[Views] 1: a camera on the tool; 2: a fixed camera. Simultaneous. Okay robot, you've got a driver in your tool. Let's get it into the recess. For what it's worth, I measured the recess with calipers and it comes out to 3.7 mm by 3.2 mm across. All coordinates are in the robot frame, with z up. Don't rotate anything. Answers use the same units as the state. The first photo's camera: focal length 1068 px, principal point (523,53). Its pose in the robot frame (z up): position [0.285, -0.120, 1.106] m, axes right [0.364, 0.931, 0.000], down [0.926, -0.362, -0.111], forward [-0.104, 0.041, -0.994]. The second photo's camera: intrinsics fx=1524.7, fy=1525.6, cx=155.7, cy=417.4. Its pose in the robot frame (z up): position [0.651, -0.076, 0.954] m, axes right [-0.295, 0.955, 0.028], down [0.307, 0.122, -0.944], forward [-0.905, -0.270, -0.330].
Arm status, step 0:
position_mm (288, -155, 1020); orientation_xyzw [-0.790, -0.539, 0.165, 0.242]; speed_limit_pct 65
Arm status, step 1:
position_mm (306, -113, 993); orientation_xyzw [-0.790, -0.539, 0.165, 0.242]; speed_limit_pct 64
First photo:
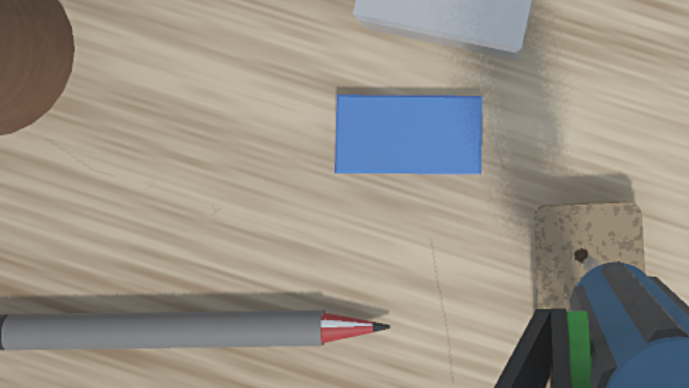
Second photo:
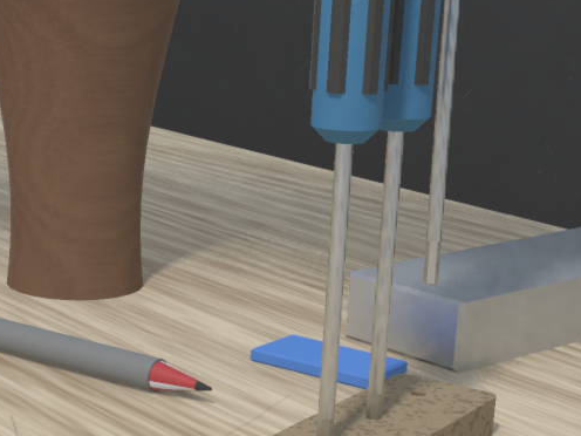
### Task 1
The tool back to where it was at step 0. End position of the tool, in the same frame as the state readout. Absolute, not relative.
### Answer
(288, -155, 1020)
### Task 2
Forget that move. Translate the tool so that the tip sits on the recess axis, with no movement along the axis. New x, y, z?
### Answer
(306, -114, 993)
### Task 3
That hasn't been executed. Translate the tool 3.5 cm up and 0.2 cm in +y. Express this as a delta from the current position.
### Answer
(0, 2, 35)
